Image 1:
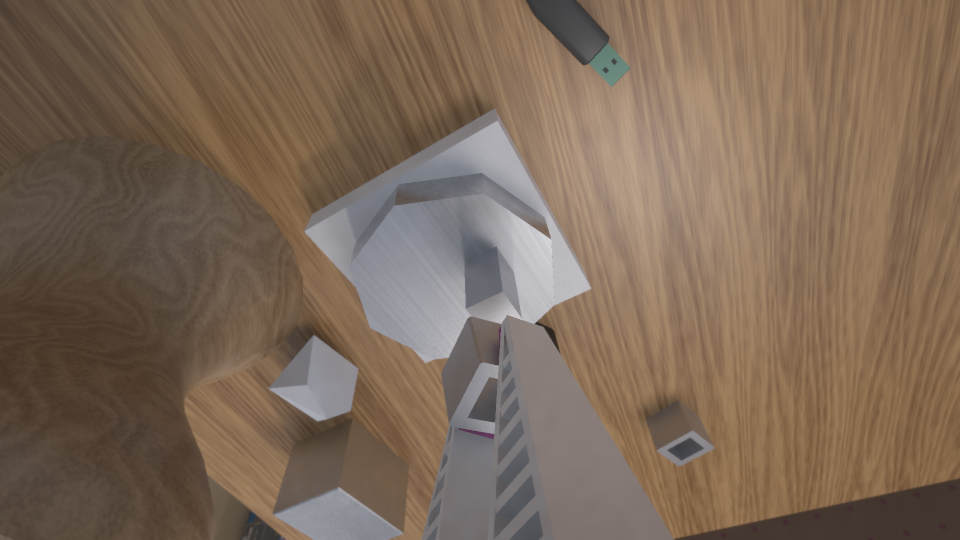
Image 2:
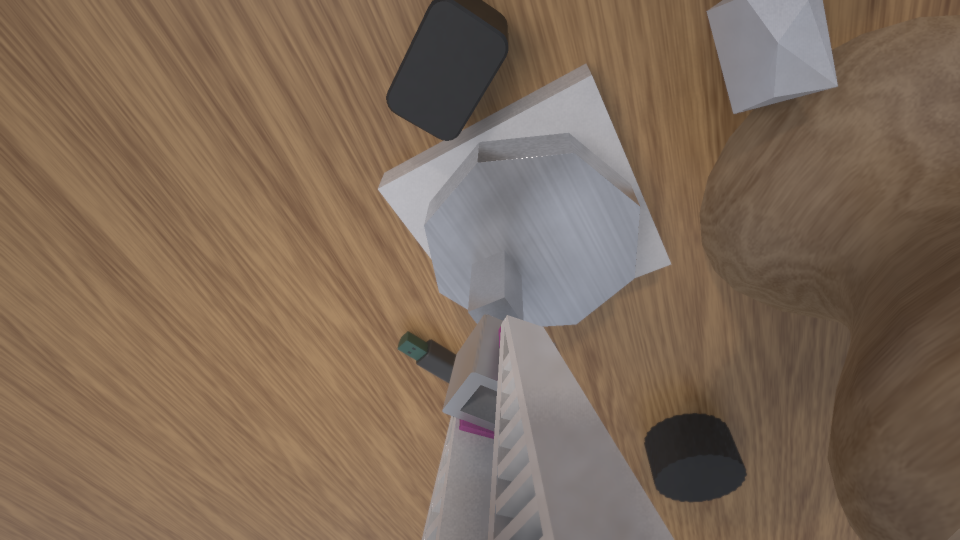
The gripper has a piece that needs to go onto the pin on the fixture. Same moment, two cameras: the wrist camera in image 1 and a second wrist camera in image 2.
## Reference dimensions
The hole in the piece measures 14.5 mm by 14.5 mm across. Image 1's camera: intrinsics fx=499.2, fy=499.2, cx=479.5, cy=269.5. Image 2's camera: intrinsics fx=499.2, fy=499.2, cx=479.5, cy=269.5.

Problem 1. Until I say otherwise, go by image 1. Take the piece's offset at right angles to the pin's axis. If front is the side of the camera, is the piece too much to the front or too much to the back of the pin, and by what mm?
Too much to the back, 2.0 mm.

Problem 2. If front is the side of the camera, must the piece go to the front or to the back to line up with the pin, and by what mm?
To the front, 2.0 mm.

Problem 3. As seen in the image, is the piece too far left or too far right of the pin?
Too far left

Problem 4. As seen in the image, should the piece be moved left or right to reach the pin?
Right

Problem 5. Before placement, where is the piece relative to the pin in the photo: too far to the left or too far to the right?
It's too far to the left.

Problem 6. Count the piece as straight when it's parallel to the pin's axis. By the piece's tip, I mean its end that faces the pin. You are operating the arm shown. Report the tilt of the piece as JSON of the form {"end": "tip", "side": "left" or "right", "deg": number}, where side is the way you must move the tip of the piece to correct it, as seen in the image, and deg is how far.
{"end": "tip", "side": "right", "deg": 7.8}

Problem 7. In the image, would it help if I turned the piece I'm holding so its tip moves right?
Yes

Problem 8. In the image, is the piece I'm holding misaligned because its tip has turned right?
No

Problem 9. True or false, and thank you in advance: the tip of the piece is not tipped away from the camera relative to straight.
False
